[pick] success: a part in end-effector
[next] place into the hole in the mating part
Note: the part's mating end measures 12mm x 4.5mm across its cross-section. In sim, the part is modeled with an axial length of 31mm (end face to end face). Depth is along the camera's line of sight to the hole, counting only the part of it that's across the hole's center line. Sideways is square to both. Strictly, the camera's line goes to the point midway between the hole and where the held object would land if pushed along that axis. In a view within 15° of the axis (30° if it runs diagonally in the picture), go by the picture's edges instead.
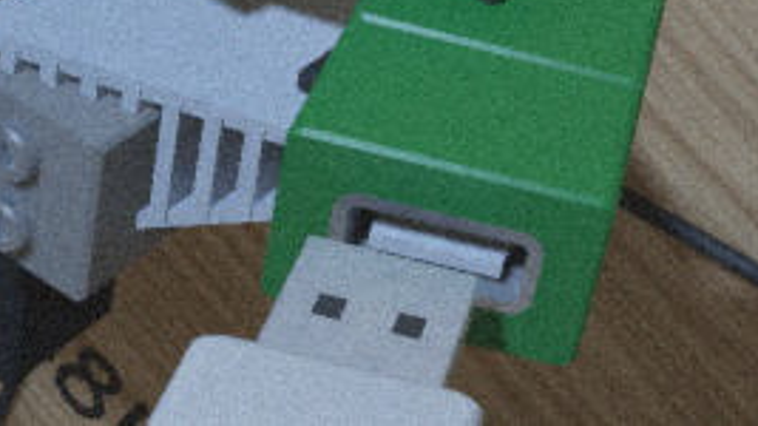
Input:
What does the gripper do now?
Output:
Shift the part 2 mm right. Then guide it straight in.
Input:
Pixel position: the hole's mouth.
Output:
[433, 254]
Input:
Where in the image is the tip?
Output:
[390, 277]
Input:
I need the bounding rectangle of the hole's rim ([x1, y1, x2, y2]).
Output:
[339, 204, 529, 302]
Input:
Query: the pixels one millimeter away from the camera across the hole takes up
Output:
11.0
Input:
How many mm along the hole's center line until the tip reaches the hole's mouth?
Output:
3 mm
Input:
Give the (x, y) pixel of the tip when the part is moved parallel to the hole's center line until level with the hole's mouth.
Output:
[404, 243]
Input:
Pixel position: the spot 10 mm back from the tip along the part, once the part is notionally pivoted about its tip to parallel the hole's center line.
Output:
[344, 394]
